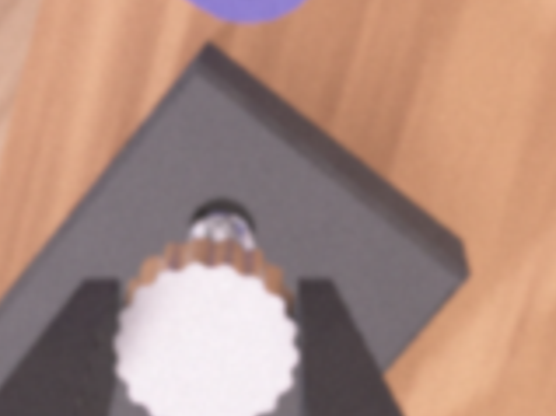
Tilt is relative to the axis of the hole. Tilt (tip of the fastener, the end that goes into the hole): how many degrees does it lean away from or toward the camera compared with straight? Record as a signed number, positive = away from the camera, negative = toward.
-4°
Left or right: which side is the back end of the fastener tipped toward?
Right
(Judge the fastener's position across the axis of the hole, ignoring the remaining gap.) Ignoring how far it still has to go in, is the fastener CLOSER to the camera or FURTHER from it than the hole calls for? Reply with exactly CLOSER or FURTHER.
CLOSER
